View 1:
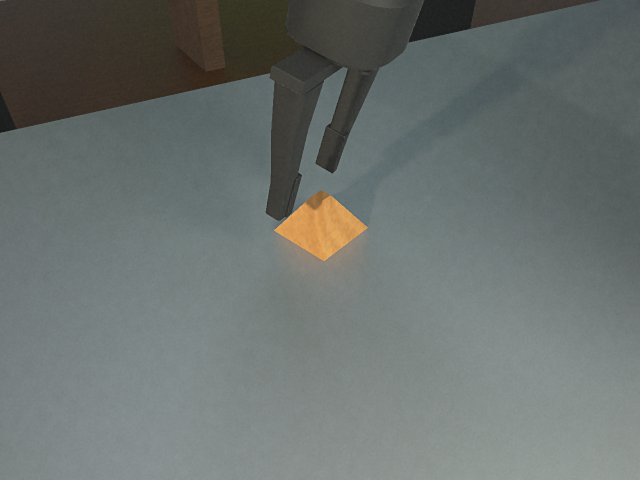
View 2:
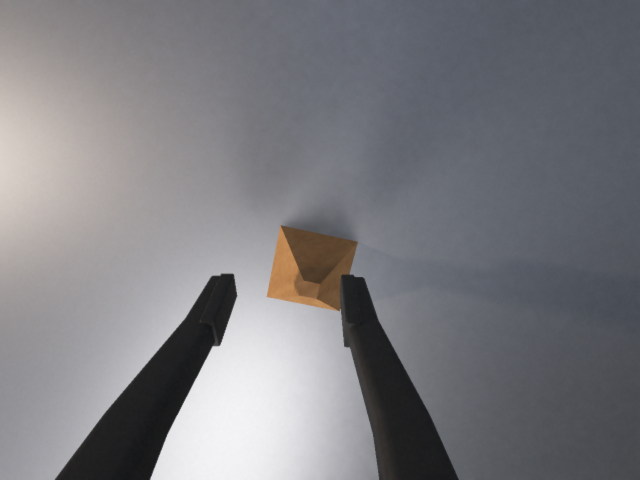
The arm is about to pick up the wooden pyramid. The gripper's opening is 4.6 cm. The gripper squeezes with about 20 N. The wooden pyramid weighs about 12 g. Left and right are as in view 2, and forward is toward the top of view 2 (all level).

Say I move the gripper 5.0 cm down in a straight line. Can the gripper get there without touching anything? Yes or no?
No
